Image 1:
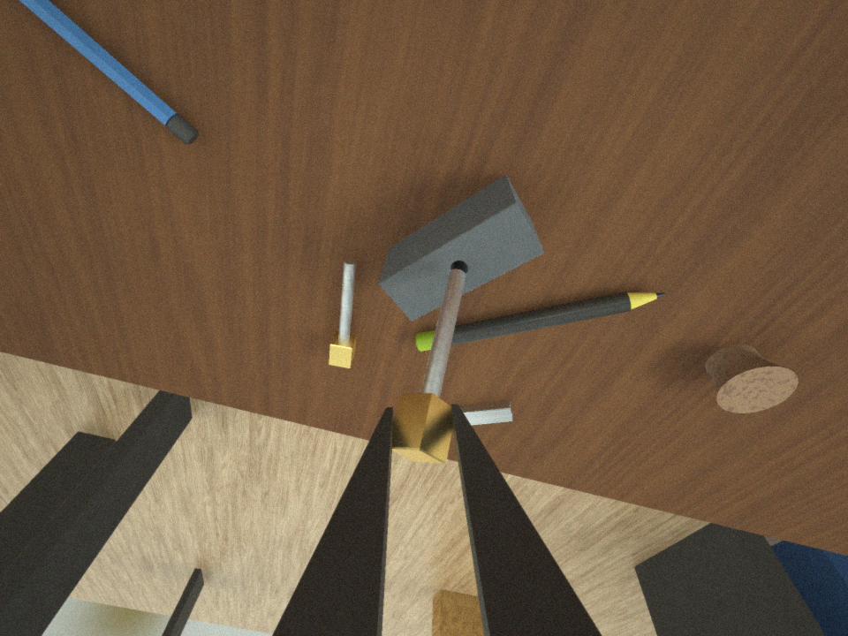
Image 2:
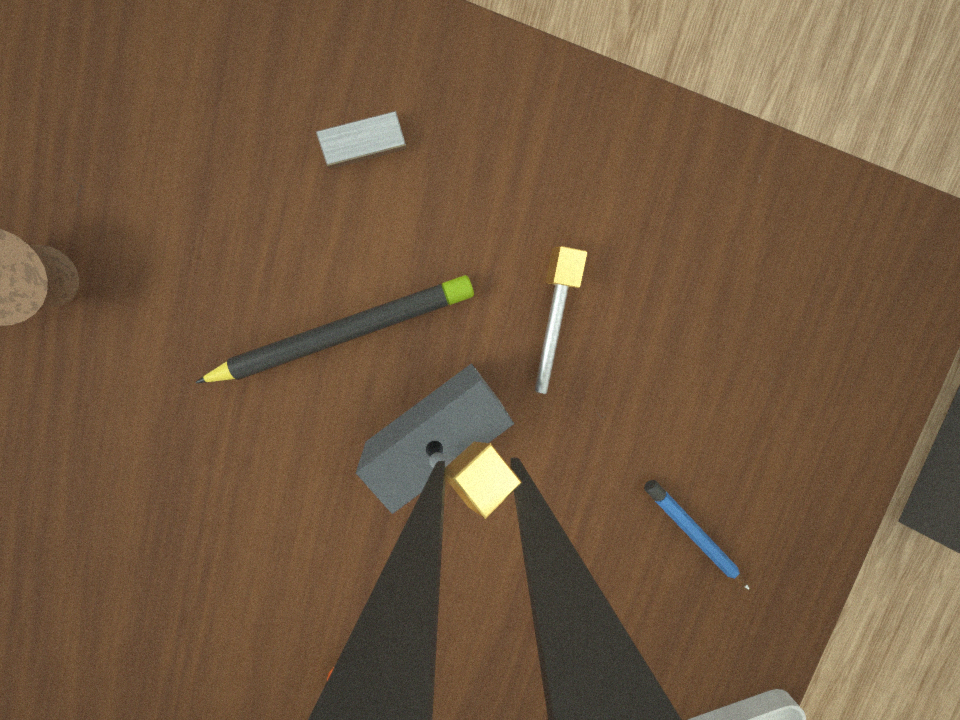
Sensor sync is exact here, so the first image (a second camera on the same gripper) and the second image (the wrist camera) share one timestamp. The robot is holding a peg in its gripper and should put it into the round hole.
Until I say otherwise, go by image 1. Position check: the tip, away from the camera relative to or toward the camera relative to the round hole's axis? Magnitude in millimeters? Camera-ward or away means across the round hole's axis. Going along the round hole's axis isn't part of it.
toward, 2.2 mm
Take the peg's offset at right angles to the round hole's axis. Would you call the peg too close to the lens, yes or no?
Yes
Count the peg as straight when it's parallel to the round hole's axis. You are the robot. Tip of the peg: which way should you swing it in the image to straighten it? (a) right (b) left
b
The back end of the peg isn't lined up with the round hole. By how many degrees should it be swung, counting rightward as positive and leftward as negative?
+10°
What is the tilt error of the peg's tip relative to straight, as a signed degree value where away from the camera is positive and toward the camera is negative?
-20°
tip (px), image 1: [457, 273]
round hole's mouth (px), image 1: [459, 268]
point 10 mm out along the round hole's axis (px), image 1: [459, 280]
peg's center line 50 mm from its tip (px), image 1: [433, 377]
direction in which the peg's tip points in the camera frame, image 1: [0.23, -0.81, 0.53]
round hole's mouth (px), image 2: [434, 449]
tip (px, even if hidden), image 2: [437, 460]
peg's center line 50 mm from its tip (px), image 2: [463, 471]
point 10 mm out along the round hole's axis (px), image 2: [435, 458]
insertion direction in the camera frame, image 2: [-0.13, -0.18, 0.98]
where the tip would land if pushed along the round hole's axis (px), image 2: [436, 453]
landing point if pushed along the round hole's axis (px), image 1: [457, 264]
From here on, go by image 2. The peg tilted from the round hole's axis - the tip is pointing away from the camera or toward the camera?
away
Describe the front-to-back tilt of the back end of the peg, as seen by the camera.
Leaning toward the camera
